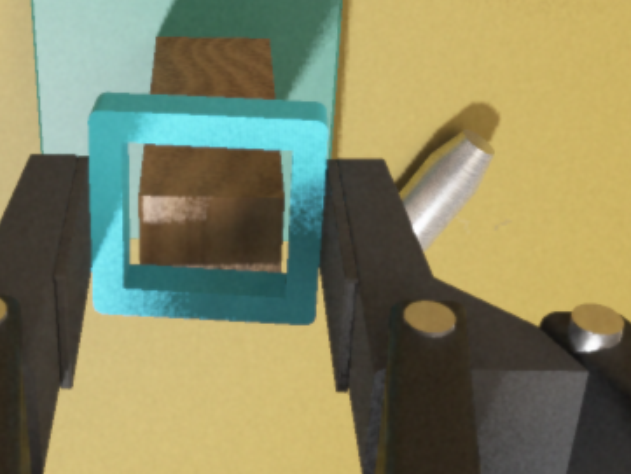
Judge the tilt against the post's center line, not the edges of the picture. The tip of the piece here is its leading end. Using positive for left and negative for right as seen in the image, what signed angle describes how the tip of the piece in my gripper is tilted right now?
-4°
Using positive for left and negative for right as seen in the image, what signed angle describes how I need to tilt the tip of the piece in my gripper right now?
4°
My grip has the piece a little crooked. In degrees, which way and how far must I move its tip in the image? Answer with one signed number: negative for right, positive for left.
4°
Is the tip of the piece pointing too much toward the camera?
No
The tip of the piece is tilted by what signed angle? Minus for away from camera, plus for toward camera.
-5°
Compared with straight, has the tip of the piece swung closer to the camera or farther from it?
farther
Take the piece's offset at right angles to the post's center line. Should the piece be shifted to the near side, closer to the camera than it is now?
No
